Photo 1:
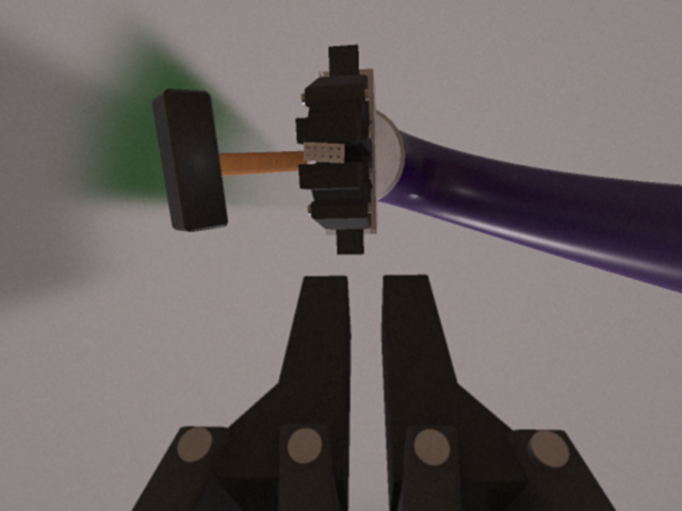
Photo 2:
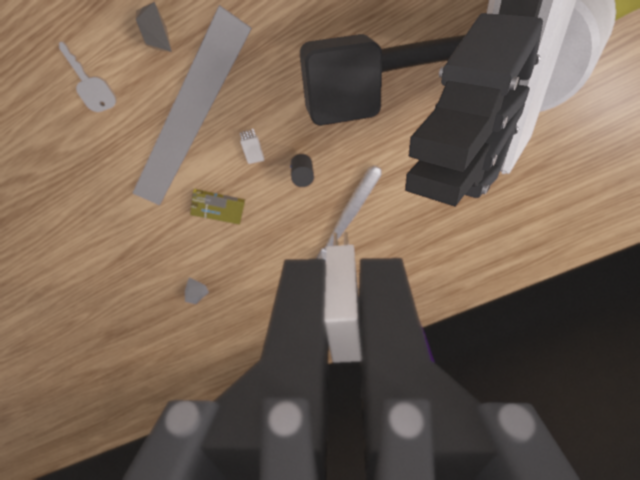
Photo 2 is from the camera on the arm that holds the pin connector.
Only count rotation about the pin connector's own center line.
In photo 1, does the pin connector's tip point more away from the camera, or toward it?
toward
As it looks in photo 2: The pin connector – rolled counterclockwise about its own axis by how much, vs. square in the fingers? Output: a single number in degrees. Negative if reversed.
5
